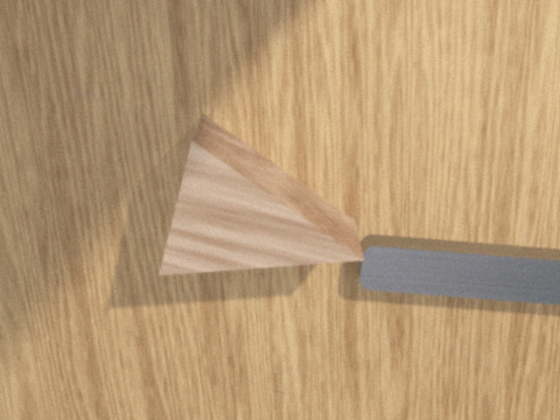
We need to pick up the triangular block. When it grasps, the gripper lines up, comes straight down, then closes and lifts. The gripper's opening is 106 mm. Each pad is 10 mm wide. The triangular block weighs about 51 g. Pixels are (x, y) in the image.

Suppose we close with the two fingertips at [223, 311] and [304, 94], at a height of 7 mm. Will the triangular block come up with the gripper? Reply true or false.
true
